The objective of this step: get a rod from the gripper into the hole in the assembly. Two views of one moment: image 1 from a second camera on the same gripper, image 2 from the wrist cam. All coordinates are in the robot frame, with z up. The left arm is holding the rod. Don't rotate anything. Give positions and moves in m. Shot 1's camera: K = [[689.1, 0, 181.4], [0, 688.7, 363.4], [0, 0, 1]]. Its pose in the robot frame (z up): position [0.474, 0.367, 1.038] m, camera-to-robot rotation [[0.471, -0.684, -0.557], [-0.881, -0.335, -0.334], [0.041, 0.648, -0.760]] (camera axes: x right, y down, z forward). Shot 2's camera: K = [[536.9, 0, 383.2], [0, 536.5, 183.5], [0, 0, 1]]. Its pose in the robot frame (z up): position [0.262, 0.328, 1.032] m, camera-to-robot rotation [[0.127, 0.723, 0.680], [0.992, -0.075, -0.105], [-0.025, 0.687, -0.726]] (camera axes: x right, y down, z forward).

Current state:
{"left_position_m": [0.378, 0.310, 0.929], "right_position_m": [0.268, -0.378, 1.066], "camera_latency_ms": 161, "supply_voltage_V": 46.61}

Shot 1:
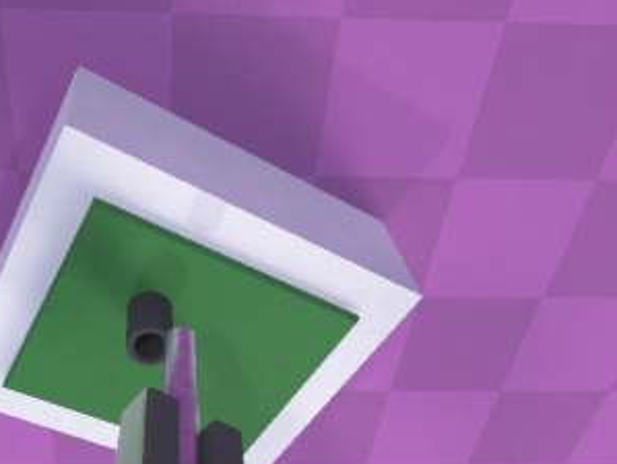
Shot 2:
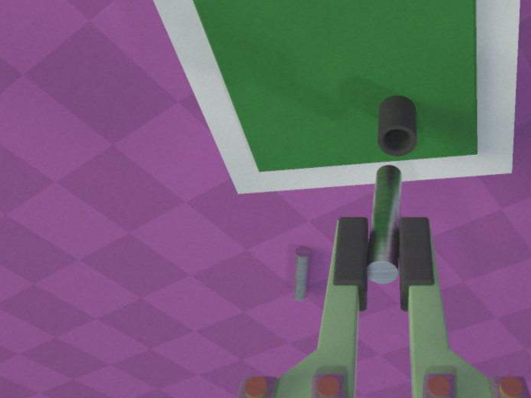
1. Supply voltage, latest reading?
46.61 V
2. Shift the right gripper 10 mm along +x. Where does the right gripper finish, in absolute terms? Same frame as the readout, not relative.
[0.278, -0.378, 1.066]
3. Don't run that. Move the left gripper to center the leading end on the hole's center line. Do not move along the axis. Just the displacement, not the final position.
[-0.010, 0.004, 0.000]
